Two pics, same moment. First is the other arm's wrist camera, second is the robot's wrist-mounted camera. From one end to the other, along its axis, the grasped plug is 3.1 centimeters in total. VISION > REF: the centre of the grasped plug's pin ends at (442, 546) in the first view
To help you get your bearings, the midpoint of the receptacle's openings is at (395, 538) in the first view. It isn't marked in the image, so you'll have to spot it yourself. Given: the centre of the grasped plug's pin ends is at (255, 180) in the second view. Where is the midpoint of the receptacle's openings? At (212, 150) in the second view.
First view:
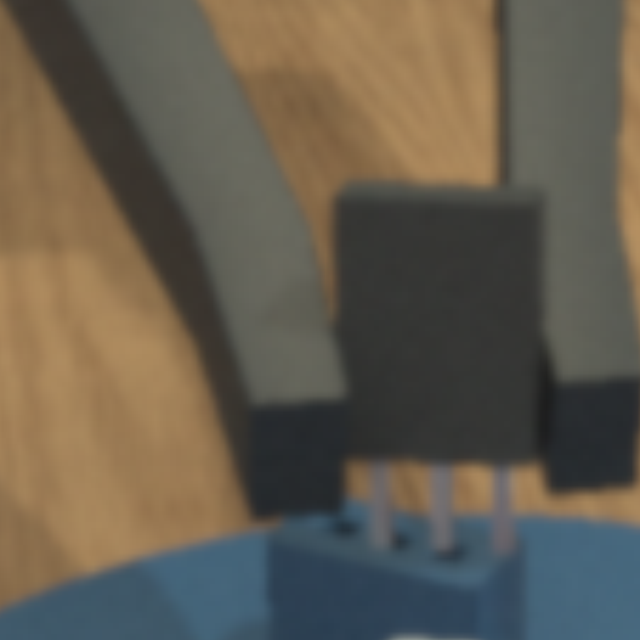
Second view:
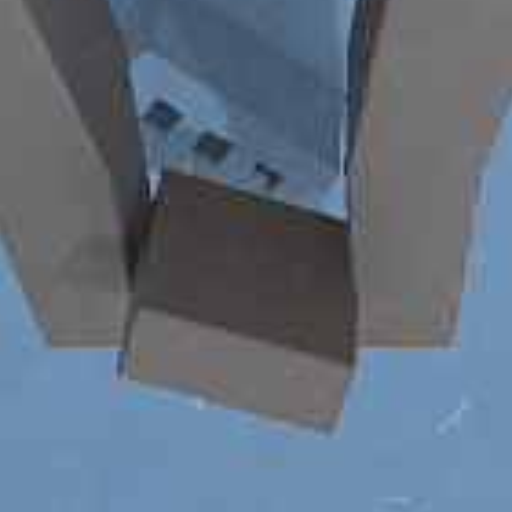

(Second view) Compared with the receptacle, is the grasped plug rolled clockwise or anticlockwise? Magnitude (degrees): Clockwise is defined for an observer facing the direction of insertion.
anticlockwise, 19.0°
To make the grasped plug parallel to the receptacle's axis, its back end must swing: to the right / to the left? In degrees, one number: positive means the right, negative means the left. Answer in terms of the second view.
-0.4
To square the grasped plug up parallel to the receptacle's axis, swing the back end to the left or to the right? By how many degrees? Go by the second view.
left, 0.4°
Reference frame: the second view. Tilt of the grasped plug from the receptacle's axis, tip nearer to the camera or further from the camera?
further
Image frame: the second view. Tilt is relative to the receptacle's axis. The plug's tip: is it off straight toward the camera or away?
Away, by 9.0°.
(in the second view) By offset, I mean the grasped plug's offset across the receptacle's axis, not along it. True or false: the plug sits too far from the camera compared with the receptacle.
True
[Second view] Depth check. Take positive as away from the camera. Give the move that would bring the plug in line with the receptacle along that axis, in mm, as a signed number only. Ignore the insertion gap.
-2.2
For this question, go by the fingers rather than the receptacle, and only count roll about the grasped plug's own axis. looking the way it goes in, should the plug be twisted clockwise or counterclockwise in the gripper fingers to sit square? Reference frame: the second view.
counterclockwise
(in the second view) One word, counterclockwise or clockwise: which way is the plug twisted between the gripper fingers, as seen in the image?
clockwise
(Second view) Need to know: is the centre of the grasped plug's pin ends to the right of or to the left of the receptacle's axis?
right
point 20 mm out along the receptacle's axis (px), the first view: (390, 323)
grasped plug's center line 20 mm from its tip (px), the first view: (440, 317)
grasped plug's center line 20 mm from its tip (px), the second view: (243, 299)
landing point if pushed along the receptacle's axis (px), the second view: (255, 178)
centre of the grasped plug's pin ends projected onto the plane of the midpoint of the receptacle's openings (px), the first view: (442, 550)
